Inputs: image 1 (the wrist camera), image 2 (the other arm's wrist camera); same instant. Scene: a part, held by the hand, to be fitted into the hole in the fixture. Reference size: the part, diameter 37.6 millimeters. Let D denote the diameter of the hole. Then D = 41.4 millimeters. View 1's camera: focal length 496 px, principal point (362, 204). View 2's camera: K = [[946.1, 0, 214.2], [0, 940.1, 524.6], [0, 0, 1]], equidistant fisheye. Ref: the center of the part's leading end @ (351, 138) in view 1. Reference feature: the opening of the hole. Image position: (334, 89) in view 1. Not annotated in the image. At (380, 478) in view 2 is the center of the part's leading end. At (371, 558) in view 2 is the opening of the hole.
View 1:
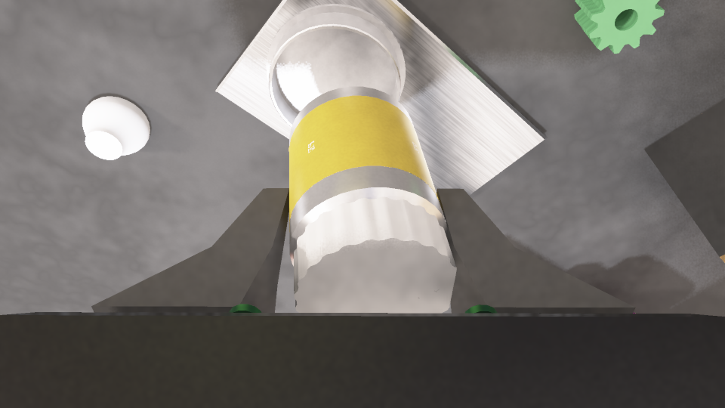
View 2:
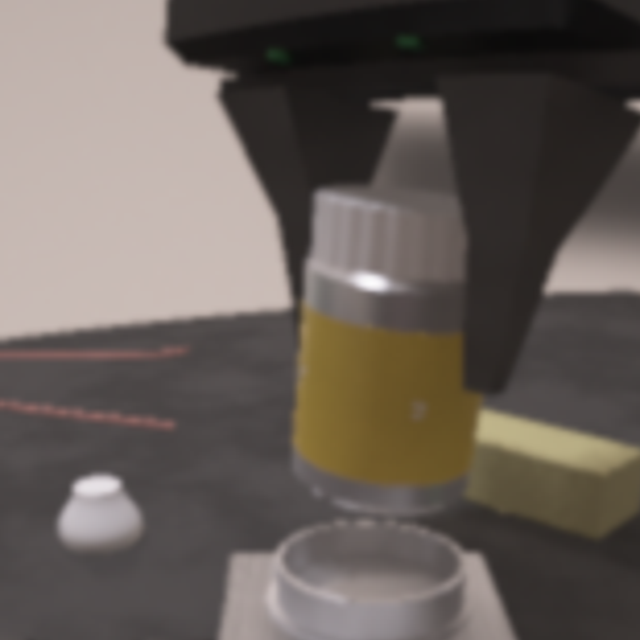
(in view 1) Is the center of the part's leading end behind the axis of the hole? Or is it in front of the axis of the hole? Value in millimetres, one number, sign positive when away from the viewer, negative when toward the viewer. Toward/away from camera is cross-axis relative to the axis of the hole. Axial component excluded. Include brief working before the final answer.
View 1: leading end at (351, 138), hole at (334, 89)
View 2: leading end at (380, 478), hole at (371, 558)
Let g be the gap along the axis, d the offset away from view 1's camera, and s the offset to the right in view 1
s ≈ 6.3 mm
In view 1 it looks 13.9 mm out along the axis: 0.49 g + 0.87 d - 0.03 s = 13.9
In view 2 it looks 17.0 mm out along the axis: 0.91 g - 0.28 d - 0.31 s = 17.0
Solving: g = 22.0 mm, d = 3.8 mm
Answer: 3.8

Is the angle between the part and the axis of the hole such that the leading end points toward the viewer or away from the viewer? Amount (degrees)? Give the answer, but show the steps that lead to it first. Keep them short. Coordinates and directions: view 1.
If it were straight, the part would be seen about 35° from end-on
It's seen about 35° from end-on
Its rear end leans 35 - 35 = 0°
Answer: 0°

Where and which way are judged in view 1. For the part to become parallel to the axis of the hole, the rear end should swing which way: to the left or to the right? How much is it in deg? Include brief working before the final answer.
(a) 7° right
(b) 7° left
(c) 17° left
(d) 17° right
Leading end at (351, 138)
50 mm back along its center line: (372, 264)
If it were straight, that would be at (347, 265)
The difference has a component of 24.9 px to the right
At about 4.37 px/mm, that's 24.9 / 4.37 = 5.7 mm
Its rear end leans asin(5.7 / 50) = 7° that way, so its leading end points to the left
Answer: b
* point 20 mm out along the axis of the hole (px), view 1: (331, 123)
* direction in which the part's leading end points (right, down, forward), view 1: [-0.11, -0.67, 0.74]
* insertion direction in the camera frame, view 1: [0.00, -0.67, 0.74]
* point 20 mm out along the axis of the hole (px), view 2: (374, 475)
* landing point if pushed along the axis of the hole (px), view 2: (376, 571)
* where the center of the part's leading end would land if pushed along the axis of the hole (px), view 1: (353, 101)

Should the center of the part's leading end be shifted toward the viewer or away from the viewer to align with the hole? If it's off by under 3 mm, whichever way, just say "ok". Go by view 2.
away
